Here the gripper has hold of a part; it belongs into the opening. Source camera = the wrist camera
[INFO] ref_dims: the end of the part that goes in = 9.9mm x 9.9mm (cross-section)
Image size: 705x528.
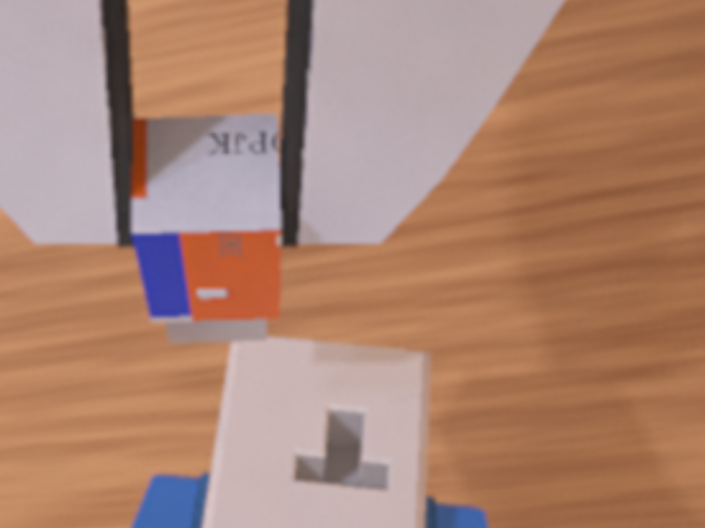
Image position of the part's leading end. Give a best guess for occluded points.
(217, 298)
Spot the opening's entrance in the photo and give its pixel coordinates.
(344, 445)
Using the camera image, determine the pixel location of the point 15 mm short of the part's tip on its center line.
(211, 237)
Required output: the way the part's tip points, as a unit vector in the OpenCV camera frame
[0.04, 0.36, 0.93]
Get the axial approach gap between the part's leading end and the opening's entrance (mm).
21
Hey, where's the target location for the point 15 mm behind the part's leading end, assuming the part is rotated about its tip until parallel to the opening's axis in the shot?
(217, 193)
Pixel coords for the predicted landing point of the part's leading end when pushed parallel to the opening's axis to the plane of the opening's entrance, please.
(217, 419)
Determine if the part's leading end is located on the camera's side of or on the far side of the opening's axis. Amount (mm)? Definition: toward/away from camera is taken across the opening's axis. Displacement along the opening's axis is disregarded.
3 mm to the far side
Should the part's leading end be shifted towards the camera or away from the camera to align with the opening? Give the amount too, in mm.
3 mm towards
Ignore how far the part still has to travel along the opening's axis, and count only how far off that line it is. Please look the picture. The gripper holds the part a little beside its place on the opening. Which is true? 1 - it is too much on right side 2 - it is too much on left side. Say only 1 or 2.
2
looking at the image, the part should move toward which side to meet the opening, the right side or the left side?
the right side
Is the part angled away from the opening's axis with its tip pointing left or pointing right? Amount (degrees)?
1° right
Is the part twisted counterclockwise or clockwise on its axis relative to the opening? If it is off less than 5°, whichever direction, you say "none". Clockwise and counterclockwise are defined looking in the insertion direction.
Counterclockwise
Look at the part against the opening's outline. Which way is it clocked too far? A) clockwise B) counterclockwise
B
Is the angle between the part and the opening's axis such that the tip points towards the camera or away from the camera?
Away
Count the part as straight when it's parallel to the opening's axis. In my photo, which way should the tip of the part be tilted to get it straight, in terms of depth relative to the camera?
Toward the camera
